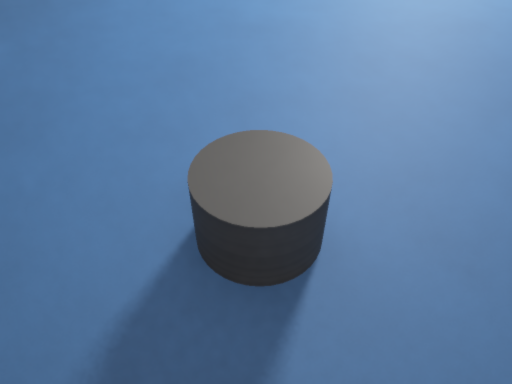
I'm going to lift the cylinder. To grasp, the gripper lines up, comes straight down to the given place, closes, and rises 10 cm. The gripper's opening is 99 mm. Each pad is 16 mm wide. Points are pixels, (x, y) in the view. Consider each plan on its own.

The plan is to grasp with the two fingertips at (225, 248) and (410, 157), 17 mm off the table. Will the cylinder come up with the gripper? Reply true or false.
false

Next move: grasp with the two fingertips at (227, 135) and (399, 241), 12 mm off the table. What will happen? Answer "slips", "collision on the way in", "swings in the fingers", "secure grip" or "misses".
slips

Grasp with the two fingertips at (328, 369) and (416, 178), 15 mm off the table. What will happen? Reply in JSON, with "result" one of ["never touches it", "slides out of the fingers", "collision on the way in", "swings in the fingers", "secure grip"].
{"result": "never touches it"}
